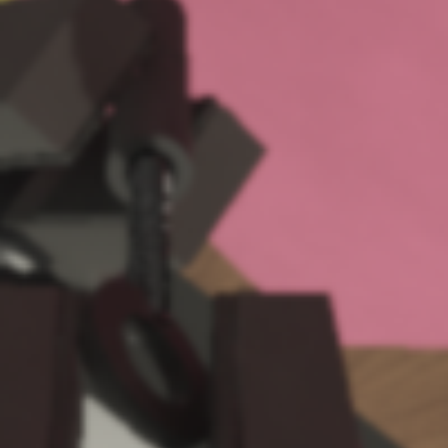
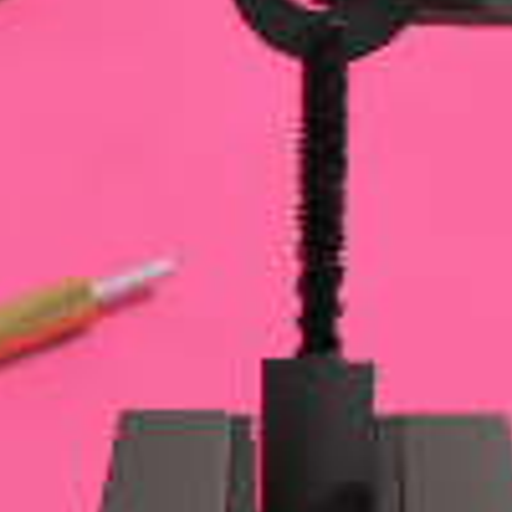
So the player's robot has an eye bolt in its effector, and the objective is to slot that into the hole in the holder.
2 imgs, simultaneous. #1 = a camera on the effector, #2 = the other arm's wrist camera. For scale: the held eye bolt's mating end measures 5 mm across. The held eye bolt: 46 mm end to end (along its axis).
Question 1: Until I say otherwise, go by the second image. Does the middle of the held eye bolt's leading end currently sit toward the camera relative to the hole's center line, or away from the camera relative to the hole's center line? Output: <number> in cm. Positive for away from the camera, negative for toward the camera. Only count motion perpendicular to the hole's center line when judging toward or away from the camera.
0.00
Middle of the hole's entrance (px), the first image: (149, 172)
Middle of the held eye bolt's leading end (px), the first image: (149, 173)
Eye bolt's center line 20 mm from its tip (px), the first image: (148, 269)
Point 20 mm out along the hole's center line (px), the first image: (148, 268)
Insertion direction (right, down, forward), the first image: [0.00, -0.58, 0.82]
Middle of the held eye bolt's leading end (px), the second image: (318, 358)
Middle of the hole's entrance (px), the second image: (318, 360)
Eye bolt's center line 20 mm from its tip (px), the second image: (323, 139)
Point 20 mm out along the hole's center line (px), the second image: (323, 141)
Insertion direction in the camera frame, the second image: [-0.02, 1.00, 0.00]
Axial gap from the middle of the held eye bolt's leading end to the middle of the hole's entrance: 0.01 cm
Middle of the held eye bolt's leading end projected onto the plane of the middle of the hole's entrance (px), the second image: (318, 360)
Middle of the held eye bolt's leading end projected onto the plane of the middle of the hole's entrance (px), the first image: (149, 172)
